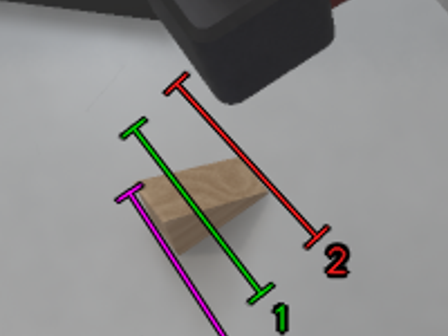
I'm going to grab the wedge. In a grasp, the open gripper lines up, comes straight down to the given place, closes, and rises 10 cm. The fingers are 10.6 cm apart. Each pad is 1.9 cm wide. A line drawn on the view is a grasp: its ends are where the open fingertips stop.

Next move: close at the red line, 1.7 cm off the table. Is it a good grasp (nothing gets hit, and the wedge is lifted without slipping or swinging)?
No.
